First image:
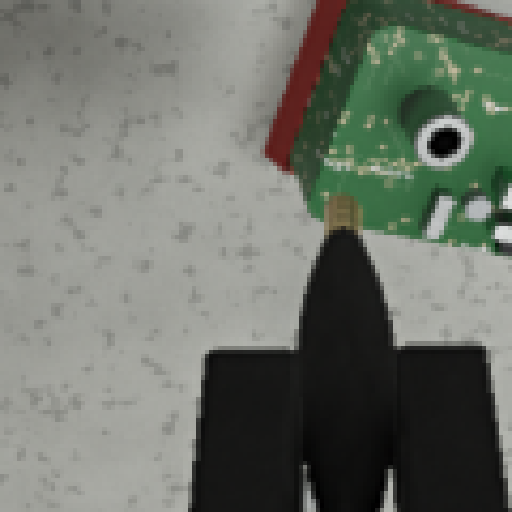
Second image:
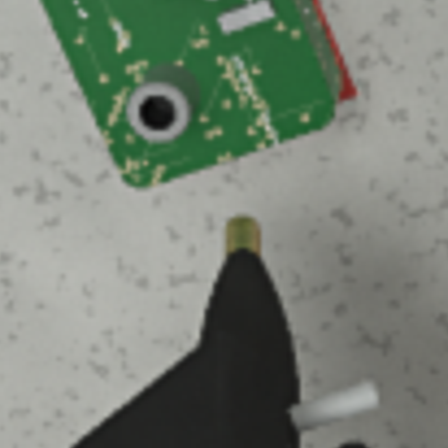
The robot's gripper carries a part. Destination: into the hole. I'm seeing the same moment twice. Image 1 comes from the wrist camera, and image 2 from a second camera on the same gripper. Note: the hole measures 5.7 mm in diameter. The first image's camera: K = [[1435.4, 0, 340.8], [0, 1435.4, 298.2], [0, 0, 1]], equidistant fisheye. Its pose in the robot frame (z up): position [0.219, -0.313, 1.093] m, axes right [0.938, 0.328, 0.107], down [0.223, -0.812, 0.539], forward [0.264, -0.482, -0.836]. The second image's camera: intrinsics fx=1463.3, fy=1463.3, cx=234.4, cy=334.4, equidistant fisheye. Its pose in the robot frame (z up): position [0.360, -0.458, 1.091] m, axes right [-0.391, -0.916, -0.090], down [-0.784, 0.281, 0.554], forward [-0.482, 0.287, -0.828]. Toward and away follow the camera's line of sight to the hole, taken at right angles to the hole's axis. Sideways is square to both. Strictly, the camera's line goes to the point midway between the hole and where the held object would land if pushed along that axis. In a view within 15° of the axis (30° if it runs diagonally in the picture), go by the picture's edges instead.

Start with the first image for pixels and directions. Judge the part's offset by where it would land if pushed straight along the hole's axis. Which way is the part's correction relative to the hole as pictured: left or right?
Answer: Right

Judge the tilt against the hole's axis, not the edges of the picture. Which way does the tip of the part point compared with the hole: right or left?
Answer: Right
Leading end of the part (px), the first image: (342, 208)
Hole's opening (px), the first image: (444, 142)
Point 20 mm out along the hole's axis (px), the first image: (483, 208)
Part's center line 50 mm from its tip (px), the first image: (347, 434)
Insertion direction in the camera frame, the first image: [-0.22, -0.56, 0.80]
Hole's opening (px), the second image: (157, 113)
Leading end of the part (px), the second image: (242, 229)
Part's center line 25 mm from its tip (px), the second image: (245, 332)
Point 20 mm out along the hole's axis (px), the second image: (130, 160)
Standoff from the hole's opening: 12 mm
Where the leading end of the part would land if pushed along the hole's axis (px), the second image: (252, 197)
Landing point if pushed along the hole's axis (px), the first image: (324, 167)

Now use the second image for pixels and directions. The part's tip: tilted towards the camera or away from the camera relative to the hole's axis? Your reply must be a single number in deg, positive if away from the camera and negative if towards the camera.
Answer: -5

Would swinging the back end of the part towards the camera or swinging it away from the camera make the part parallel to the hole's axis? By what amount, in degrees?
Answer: Towards, 5°

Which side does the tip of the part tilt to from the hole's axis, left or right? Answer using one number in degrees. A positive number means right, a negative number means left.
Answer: -11
